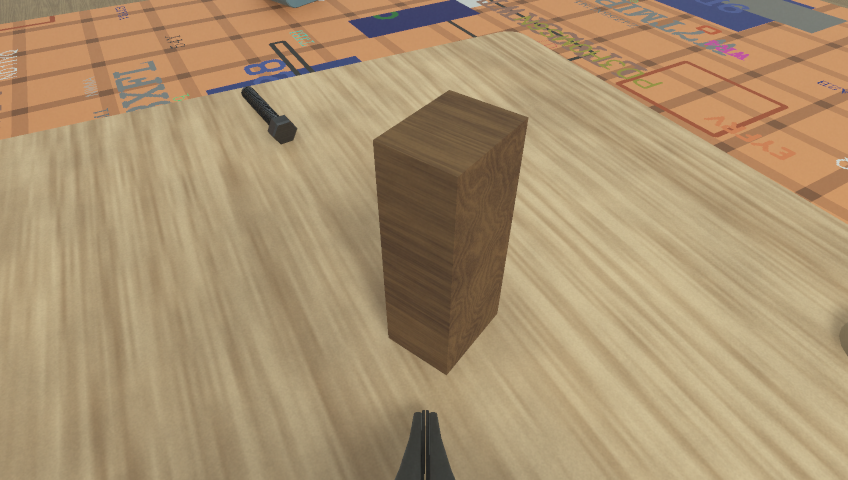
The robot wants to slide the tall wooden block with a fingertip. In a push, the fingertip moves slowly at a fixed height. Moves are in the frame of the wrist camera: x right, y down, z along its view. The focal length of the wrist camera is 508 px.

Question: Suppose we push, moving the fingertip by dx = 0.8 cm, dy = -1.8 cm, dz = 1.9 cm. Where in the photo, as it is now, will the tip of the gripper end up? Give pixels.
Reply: (448, 346)

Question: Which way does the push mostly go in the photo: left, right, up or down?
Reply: up

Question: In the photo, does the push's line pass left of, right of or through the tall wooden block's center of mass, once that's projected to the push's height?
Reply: Right of it

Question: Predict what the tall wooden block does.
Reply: It slides, and turns counterclockwise by about 10° (seen from above).

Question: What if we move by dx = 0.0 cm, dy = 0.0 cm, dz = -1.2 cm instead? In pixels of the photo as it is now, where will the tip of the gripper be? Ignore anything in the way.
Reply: (425, 437)
